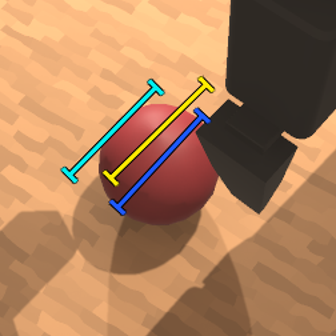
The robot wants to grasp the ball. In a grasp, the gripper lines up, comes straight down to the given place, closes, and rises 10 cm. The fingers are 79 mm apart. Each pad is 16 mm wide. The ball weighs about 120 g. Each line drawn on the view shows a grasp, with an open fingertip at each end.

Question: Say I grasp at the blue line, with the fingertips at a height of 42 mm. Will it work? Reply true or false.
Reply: true
